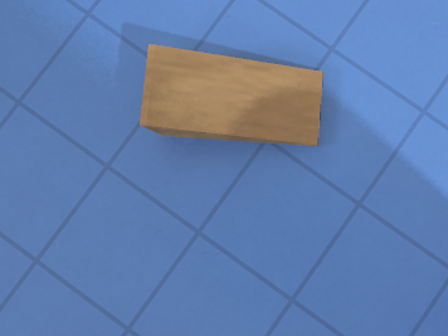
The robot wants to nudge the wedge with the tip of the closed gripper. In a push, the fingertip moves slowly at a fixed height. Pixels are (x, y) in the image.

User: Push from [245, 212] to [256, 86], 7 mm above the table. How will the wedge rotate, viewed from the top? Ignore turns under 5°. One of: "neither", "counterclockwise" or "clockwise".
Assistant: counterclockwise

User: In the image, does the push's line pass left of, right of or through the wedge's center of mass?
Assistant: Right of it
